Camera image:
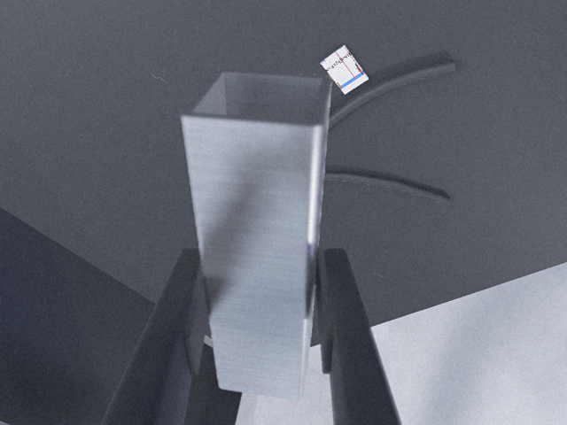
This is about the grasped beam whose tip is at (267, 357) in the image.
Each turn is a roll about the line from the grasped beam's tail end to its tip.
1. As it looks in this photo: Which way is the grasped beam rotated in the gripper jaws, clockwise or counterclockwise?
clockwise
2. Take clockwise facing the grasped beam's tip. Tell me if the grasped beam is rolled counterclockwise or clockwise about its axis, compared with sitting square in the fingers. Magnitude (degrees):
9° counterclockwise
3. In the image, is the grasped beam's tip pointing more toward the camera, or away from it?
away
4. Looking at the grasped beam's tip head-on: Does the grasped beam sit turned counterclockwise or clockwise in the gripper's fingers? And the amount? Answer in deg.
9° counterclockwise
